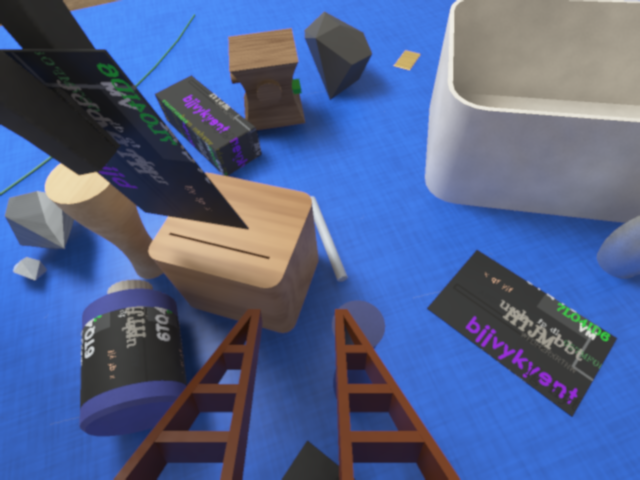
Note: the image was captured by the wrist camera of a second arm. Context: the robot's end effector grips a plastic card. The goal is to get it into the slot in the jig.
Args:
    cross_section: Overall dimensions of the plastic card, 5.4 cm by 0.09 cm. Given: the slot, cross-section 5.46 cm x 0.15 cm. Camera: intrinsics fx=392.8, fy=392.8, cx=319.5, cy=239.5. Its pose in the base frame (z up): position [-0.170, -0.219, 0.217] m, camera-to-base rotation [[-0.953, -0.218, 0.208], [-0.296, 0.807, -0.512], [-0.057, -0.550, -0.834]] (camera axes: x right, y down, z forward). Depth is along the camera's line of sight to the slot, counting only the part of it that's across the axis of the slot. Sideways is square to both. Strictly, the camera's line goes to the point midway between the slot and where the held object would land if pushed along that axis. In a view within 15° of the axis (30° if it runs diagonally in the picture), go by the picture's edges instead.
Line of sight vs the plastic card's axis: 43°
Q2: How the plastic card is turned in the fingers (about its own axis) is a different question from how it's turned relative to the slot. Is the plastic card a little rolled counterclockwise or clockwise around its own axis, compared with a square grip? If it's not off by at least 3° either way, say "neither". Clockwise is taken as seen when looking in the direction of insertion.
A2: neither
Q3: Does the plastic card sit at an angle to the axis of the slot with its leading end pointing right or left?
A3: Right
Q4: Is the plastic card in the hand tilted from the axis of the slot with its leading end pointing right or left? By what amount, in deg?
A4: Right, 11°
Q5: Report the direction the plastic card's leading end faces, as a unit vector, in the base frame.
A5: [-0.13, -0.15, -0.98]
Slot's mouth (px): [218, 245]
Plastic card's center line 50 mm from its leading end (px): [118, 145]
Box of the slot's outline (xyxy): [170, 232, 268, 259]
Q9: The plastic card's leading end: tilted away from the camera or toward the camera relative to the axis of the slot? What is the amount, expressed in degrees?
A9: 0°
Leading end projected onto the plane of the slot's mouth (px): [210, 249]
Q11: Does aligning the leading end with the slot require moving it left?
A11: No
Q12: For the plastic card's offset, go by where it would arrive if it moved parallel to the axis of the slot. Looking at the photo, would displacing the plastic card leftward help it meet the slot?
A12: No
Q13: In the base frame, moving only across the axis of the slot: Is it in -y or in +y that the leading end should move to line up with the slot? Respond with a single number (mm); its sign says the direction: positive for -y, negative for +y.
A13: 3.0
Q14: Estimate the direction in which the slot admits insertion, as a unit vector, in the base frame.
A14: [0.00, 0.00, -1.00]
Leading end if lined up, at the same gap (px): [203, 216]
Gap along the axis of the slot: 24.1 mm
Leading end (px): [194, 220]
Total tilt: 11°
